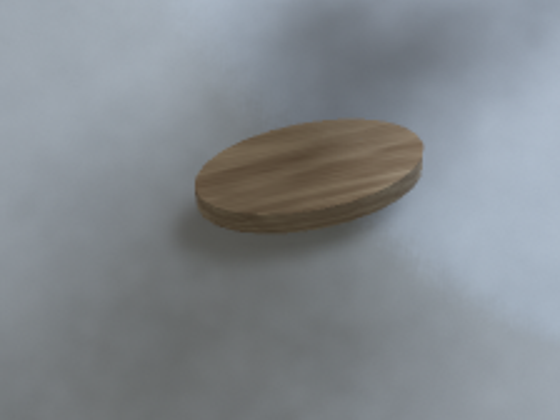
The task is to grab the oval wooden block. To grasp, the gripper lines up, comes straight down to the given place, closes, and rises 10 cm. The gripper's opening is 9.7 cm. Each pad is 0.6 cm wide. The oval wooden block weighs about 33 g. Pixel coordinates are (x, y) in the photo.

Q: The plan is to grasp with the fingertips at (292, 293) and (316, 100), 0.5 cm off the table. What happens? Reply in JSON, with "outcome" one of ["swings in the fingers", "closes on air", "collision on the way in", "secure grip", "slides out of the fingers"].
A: {"outcome": "secure grip"}
